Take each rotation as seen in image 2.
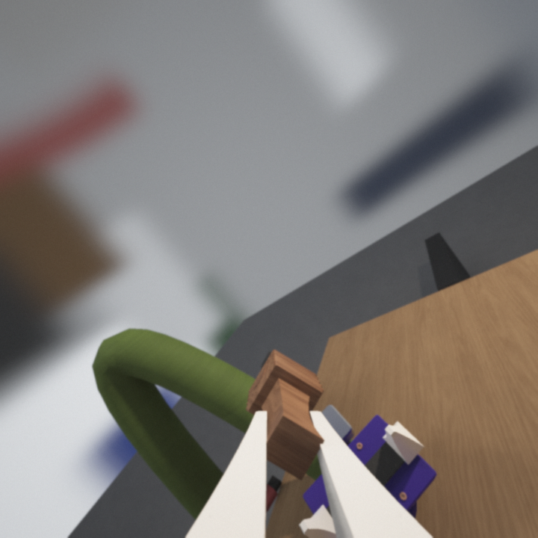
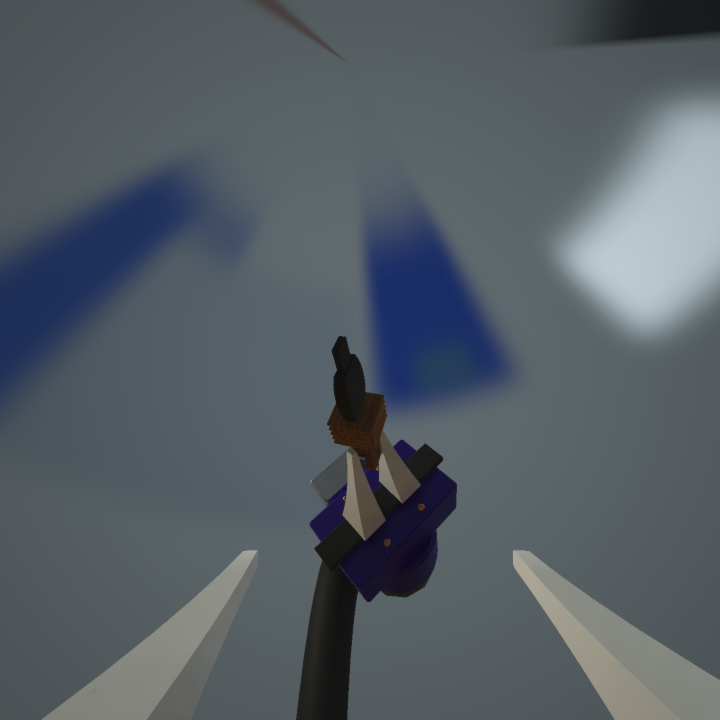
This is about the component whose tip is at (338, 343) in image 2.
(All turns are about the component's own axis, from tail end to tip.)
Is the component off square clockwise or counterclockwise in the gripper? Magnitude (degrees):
31° counterclockwise

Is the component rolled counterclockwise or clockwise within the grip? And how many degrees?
31° counterclockwise
